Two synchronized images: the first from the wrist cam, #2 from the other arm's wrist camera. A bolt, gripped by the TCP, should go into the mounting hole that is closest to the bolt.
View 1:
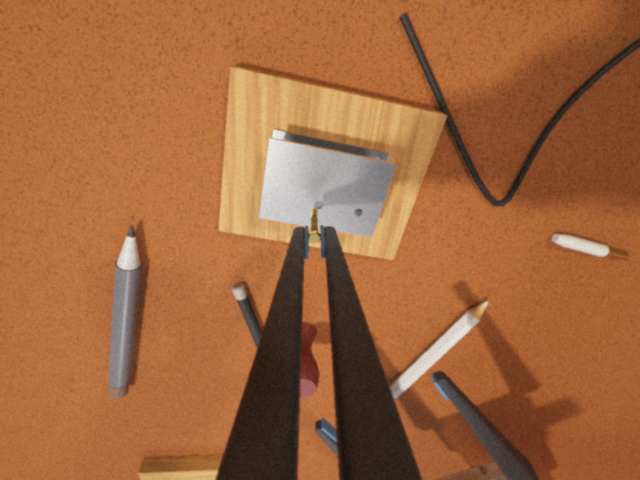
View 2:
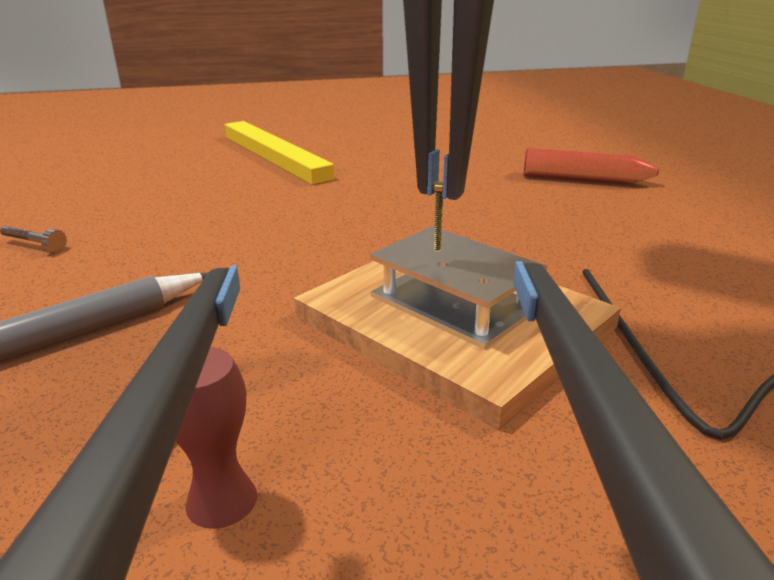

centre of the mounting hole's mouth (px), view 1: [318, 205]
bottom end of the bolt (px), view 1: [314, 210]
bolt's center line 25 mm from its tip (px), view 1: [314, 237]
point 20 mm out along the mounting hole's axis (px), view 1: [319, 224]
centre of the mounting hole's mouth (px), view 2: [441, 264]
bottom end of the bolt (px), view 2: [437, 249]
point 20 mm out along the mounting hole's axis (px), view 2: [443, 215]
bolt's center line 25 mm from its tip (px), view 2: [439, 186]
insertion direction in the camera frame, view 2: [0.01, 0.88, 0.48]
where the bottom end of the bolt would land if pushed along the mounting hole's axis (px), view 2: [436, 263]
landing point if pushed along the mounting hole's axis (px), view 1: [314, 205]

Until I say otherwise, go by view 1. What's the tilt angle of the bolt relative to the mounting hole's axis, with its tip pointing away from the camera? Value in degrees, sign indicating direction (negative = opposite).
0

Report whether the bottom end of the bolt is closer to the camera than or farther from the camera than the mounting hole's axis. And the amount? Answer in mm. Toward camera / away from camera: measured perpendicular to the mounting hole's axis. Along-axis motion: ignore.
0.0 mm

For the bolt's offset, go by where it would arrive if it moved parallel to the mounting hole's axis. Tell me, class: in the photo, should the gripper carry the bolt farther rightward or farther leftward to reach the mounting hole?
It should carry it farther rightward.
